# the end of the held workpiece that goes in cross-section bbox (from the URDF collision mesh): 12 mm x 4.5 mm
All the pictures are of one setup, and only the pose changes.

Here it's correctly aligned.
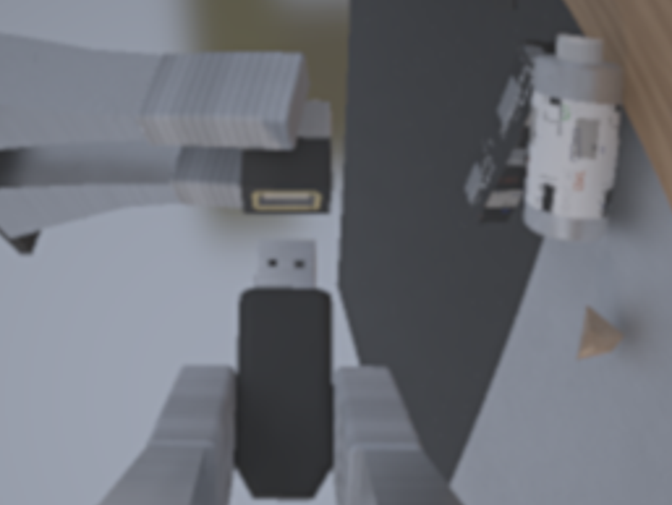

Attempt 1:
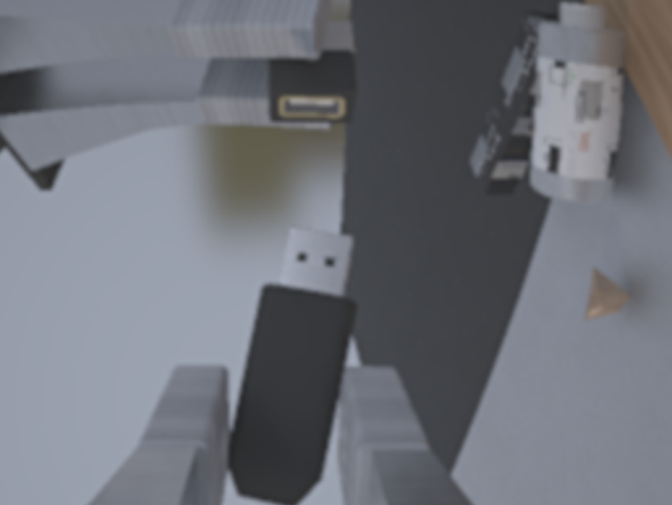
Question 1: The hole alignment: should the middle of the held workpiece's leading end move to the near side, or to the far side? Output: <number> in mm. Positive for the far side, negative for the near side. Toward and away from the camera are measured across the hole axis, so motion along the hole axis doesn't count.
+3
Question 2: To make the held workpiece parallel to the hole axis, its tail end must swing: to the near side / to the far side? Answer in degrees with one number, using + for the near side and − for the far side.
+14
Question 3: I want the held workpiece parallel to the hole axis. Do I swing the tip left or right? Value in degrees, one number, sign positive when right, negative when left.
-12
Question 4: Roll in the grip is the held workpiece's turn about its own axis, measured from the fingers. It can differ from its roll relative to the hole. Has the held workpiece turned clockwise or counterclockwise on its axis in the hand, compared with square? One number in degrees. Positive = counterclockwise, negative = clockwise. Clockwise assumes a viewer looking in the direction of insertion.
+7
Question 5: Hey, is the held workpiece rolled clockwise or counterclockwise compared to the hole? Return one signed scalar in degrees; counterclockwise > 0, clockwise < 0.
+6
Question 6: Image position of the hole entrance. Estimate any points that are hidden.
[312, 107]

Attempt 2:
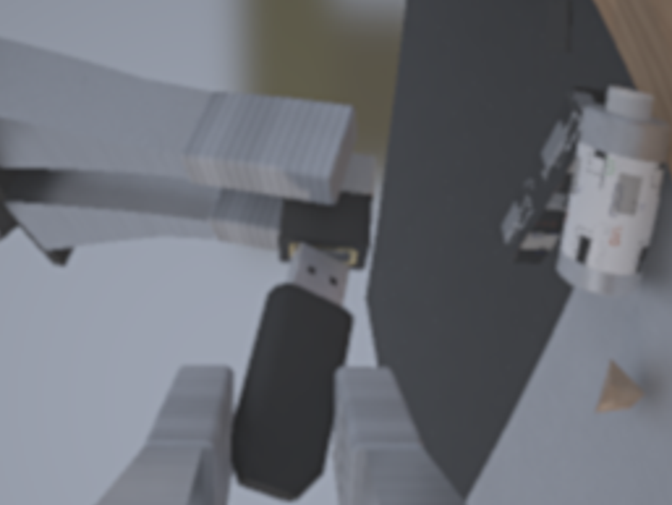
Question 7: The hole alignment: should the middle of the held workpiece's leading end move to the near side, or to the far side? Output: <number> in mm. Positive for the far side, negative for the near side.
0
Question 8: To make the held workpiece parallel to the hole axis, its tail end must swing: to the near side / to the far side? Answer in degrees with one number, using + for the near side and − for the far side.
-8
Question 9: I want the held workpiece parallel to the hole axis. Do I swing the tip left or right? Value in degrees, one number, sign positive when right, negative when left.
-6
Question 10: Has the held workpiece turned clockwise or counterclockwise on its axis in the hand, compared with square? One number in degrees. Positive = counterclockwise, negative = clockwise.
-27
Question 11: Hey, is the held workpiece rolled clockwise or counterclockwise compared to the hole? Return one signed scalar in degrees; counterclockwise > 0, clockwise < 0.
-25
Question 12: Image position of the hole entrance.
[322, 254]
